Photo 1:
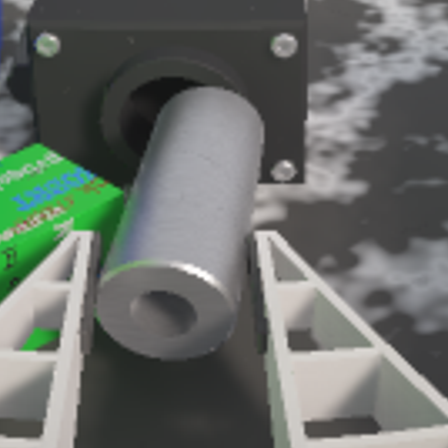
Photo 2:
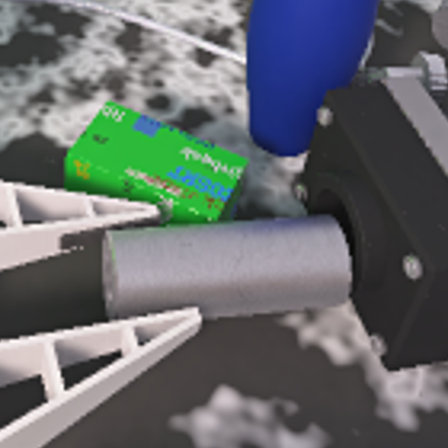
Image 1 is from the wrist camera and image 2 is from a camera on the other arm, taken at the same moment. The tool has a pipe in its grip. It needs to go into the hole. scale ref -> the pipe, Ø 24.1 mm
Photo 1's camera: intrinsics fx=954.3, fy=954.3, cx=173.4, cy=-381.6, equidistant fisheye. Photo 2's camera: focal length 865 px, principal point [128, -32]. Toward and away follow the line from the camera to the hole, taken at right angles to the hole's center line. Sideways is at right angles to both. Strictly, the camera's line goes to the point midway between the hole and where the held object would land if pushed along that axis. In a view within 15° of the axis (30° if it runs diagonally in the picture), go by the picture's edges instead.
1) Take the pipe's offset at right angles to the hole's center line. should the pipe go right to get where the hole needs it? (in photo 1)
no

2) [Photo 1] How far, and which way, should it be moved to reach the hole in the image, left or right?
8 mm left

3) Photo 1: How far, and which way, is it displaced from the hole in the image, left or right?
8 mm right

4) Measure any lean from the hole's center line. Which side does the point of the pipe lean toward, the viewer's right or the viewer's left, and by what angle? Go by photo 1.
The viewer's right, 5°

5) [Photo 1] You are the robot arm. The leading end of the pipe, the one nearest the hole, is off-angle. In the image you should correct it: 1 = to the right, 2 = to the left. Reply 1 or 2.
2
